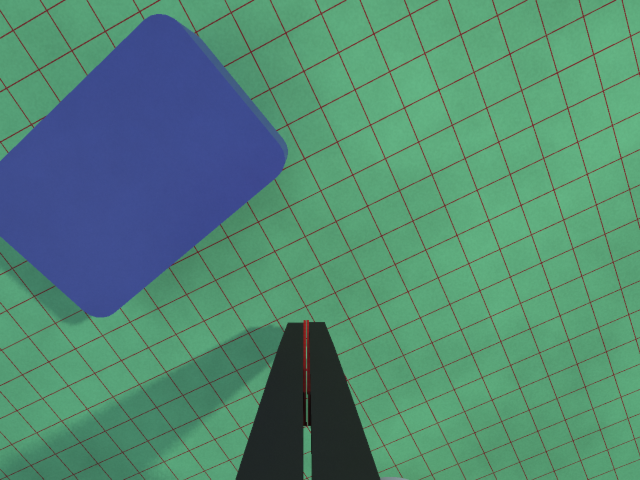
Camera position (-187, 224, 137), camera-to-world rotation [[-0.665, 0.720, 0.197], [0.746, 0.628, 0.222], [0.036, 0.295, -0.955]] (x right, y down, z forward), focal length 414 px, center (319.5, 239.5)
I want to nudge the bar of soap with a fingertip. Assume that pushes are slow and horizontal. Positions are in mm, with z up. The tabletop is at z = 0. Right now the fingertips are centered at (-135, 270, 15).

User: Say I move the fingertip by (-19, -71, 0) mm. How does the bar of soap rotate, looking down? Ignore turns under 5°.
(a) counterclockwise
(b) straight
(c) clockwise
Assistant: a

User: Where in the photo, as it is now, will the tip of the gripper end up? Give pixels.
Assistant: (161, 143)

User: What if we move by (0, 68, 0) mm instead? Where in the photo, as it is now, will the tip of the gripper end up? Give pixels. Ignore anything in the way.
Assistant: (444, 439)

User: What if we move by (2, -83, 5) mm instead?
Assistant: (75, 175)
